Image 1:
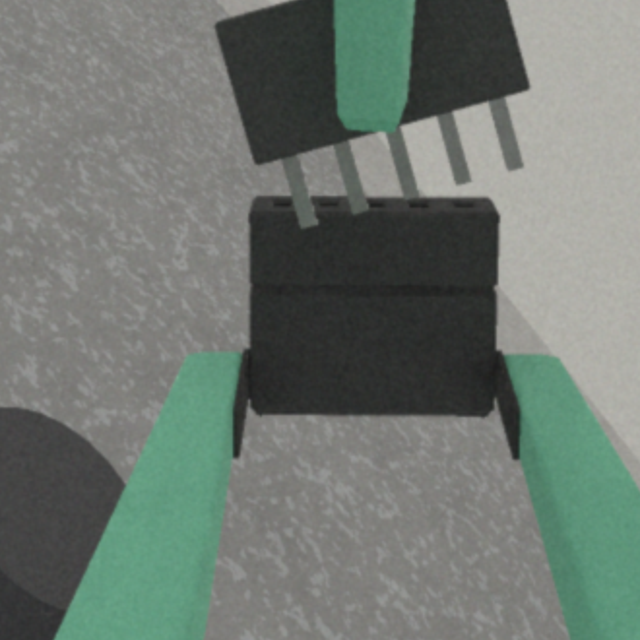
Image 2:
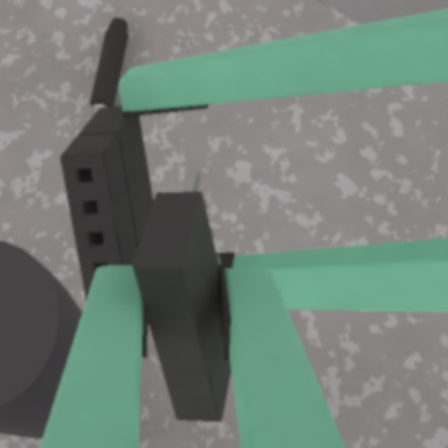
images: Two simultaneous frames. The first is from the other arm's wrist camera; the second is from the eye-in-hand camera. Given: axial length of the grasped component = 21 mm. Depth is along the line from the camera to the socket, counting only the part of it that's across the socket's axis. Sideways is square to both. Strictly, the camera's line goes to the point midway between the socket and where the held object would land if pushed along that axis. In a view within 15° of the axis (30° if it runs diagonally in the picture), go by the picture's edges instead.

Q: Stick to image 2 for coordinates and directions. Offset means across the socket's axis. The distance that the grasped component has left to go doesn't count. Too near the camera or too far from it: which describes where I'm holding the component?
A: Too near the camera.

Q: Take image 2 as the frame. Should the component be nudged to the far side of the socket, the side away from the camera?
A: Yes

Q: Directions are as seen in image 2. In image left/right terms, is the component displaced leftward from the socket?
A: No

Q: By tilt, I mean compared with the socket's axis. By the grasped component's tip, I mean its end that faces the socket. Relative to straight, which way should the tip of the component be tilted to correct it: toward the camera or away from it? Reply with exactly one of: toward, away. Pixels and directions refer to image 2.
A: away

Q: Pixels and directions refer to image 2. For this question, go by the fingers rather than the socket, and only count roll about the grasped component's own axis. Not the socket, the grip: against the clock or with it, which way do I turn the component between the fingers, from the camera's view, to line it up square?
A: with

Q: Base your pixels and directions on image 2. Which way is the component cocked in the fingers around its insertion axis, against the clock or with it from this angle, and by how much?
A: Against the clock, 14°
